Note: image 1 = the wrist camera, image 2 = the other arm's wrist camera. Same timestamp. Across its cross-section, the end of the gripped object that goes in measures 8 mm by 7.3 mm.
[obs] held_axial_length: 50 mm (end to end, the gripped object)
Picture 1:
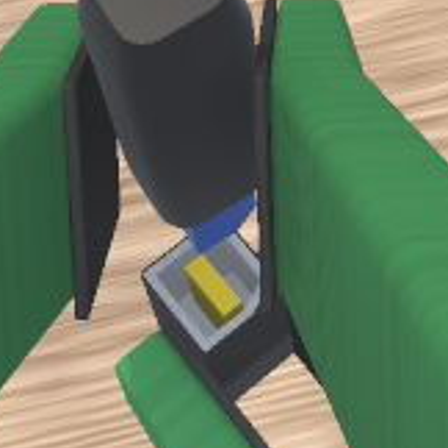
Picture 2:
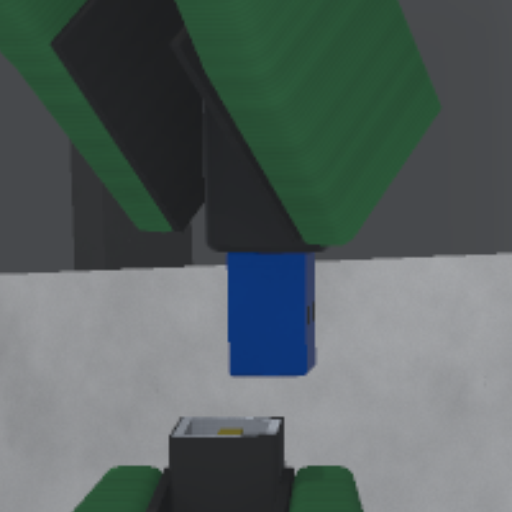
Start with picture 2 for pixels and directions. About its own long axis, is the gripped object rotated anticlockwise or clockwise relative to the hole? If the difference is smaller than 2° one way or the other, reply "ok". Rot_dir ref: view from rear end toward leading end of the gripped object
Clockwise
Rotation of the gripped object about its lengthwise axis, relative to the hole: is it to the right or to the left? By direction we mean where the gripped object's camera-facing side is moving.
Left
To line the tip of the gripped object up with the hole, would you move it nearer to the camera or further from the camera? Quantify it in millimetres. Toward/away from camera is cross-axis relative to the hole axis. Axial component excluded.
Nearer, 5 mm
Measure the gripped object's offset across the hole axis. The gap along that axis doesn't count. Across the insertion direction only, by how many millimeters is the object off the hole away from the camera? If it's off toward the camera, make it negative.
+5 mm
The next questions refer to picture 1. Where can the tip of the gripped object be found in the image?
(210, 203)
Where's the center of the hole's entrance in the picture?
(212, 282)
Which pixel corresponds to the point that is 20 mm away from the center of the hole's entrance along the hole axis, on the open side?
(195, 214)
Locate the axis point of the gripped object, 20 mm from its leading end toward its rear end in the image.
(192, 127)
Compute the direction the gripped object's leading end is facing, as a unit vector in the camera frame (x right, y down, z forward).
[-0.05, 0.47, 0.88]
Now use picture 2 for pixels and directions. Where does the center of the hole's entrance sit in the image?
(228, 426)
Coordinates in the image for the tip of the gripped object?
(274, 371)
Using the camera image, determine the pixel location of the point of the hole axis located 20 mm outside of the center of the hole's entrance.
(225, 215)
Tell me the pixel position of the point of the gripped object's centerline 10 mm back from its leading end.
(272, 268)
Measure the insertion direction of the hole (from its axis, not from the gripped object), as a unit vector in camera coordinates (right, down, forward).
[-0.01, 0.98, 0.18]
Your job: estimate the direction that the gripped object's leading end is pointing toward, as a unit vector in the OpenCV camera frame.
[-0.01, 0.98, 0.18]
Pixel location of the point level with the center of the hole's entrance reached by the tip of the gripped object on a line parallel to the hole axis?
(274, 417)
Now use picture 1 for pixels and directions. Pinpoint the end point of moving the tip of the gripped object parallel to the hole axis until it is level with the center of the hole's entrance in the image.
(214, 218)
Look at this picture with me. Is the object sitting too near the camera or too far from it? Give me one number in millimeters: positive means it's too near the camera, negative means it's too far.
-6 mm
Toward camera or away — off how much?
6 mm away from the camera.
